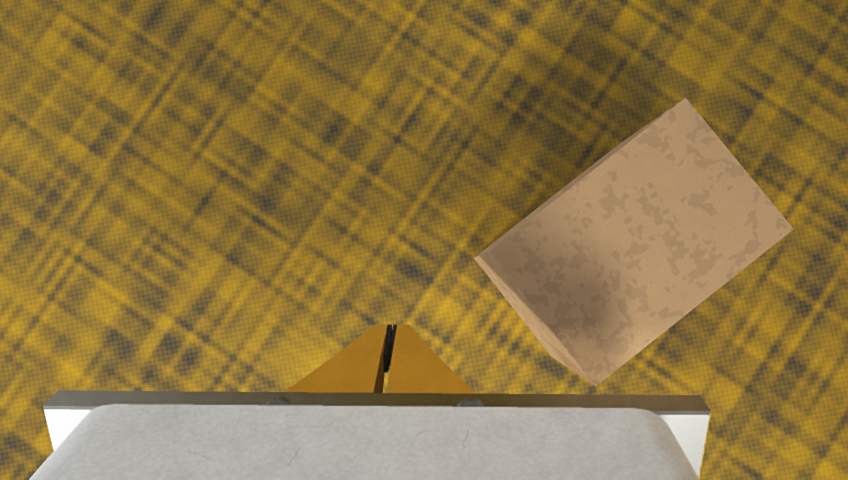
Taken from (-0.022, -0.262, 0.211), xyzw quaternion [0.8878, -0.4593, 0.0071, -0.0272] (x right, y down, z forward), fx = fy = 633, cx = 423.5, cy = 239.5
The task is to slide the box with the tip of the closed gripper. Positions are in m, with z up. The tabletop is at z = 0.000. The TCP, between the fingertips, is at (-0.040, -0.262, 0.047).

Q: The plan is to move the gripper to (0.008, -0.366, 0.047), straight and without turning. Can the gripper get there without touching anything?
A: No
